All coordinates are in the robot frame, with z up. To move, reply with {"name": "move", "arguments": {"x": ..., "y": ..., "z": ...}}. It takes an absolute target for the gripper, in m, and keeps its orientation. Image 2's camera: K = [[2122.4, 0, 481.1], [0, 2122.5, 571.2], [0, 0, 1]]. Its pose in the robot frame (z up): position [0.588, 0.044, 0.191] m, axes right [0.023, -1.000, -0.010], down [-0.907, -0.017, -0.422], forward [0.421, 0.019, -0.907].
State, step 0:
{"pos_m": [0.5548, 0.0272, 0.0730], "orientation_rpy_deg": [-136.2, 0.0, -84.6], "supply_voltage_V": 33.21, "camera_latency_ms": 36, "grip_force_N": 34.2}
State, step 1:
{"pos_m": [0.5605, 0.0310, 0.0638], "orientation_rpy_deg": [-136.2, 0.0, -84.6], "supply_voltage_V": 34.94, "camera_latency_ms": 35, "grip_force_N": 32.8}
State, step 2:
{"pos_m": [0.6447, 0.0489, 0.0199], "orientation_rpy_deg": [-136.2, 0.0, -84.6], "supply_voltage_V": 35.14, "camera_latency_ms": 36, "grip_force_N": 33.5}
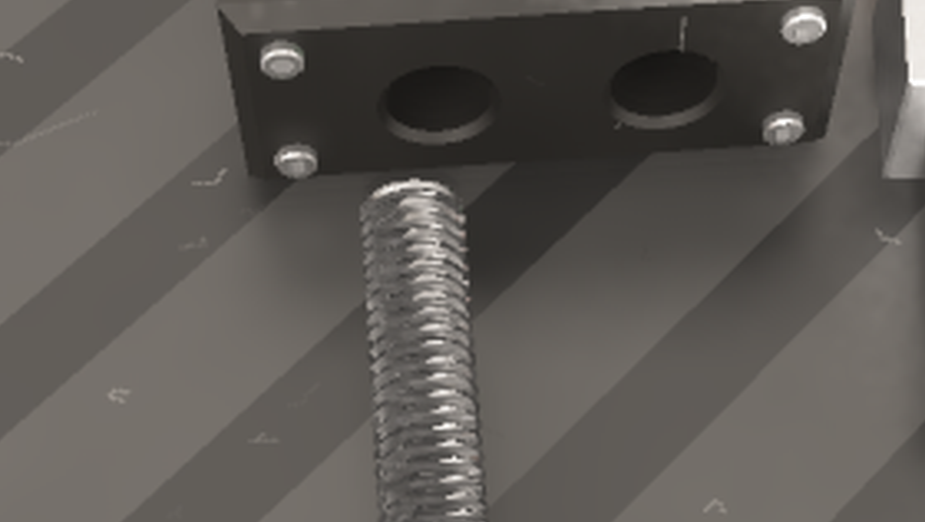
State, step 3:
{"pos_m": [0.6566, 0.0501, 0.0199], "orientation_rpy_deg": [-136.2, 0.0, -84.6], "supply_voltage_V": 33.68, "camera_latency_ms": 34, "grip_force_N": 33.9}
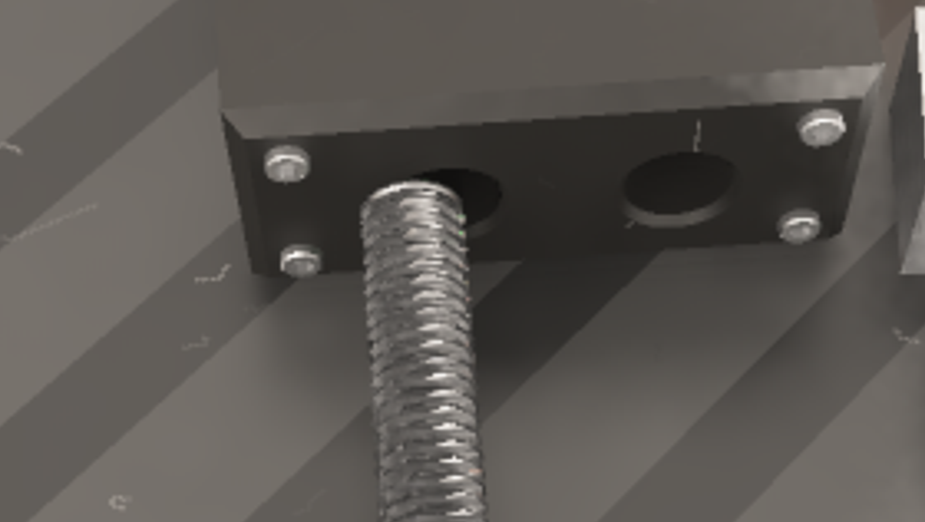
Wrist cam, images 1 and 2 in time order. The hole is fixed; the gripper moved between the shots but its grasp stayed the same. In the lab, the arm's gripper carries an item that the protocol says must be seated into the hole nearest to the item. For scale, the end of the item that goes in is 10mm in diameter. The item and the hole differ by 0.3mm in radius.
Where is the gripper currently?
[0.6566, 0.0501, 0.0199]
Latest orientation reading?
[-136.2, 0.0, -84.6]
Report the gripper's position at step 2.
[0.6447, 0.0489, 0.0199]
